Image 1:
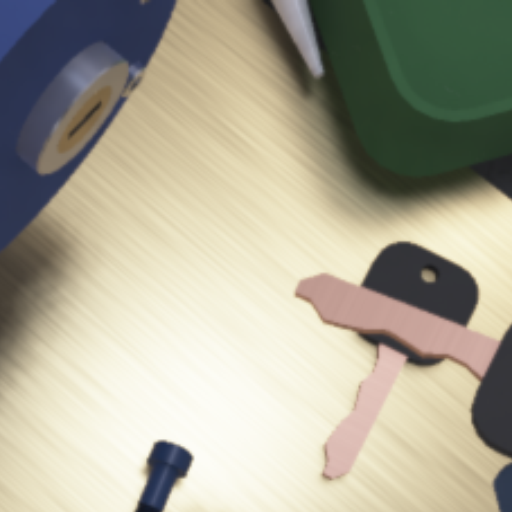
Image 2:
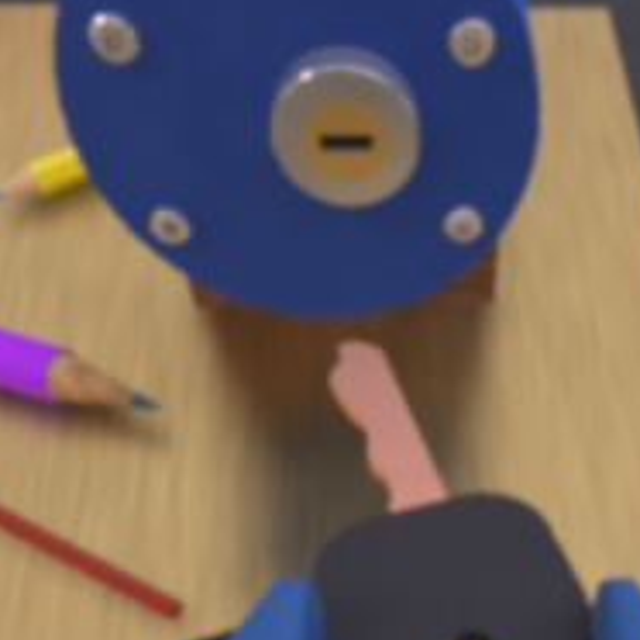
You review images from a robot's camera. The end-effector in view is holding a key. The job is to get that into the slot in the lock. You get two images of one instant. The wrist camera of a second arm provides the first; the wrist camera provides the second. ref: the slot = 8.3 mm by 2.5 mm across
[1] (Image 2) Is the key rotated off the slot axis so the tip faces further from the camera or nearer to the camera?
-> Further
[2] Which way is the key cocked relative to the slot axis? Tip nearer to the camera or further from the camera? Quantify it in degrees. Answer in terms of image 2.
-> Further, 13°
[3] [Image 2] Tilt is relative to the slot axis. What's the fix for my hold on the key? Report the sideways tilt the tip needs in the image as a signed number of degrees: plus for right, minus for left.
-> 13°
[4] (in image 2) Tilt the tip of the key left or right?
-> Right
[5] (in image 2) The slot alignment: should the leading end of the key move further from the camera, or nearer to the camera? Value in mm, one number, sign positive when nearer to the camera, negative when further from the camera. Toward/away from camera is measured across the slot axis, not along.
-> -2.3
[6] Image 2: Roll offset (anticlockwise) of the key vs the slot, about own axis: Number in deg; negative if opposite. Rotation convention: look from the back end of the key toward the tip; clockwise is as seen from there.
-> +3
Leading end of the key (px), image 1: (296, 287)
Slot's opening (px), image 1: (84, 119)
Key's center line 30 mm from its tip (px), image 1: (476, 359)
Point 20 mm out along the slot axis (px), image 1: (175, 196)
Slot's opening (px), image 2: (346, 142)
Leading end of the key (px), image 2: (347, 349)
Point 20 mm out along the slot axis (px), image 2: (346, 230)
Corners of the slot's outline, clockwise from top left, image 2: (318, 134), (372, 134), (373, 150), (320, 150)
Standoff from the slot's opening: 45.2 mm
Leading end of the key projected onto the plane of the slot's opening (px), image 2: (347, 127)
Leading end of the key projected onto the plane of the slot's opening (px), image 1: (87, 111)
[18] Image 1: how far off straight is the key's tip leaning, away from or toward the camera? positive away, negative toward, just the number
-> +6°
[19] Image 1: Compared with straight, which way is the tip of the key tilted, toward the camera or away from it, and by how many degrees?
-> Away from the camera, 6°
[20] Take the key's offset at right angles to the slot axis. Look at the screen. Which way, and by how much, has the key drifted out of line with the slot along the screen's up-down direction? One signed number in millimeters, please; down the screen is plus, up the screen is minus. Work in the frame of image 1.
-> -1.3 mm
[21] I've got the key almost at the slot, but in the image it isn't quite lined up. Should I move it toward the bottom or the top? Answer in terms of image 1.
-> bottom
